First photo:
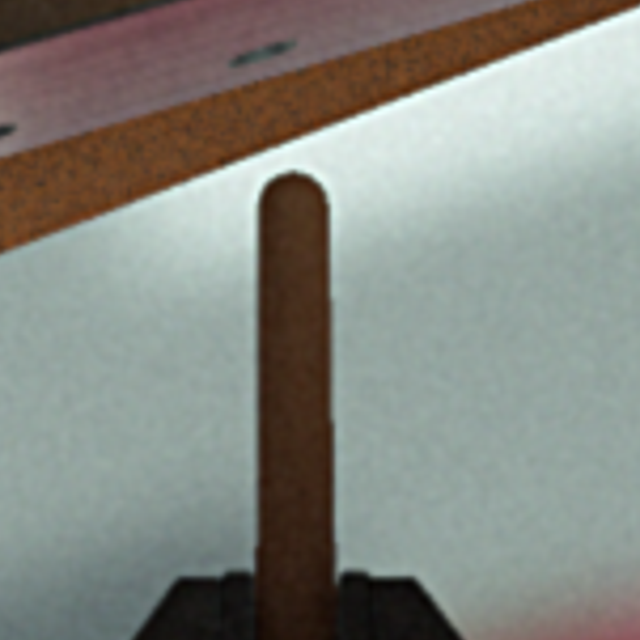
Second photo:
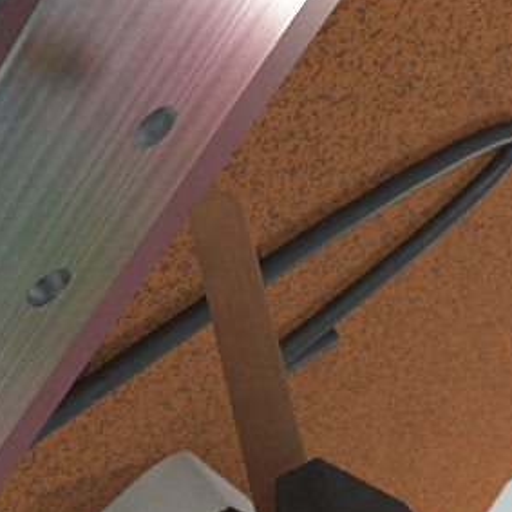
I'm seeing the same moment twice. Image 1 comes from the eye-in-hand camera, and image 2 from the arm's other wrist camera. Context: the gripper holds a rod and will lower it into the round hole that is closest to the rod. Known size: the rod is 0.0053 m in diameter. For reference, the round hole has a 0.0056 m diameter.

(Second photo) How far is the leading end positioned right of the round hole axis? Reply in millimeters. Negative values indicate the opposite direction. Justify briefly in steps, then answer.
Leading end at (212, 194), round hole at (155, 127)
Gap along the axis ≈ 9.3 mm
Pushed straight in, it lands at (152, 131)
Its miss has a component of 5.0 px left
Scale that way ≈ 10.25 px/mm
Offset = 5.0 / 10.25 = 0.5 mm
Answer: -0.5
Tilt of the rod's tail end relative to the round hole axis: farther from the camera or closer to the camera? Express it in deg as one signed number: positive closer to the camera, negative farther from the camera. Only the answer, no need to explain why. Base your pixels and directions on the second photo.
+12
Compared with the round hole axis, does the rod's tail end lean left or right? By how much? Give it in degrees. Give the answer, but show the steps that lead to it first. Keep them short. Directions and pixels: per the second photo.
Leading end at (212, 194)
20 mm back along its center line: (256, 381)
If it were straight, that would be at (352, 341)
The difference has a component of 95.7 px left
At about 11.31 px/mm, that's 95.7 / 11.31 = 8.5 mm
Its tail end leans asin(8.5 / 20) = 25° that way, so its leading end points right
Answer: Left, 25°
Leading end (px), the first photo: (293, 175)
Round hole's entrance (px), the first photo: (262, 54)
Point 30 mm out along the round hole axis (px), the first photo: (385, 443)
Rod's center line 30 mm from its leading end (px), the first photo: (295, 576)
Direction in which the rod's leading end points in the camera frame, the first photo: [0.00, -0.90, 0.45]
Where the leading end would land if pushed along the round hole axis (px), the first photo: (255, 56)
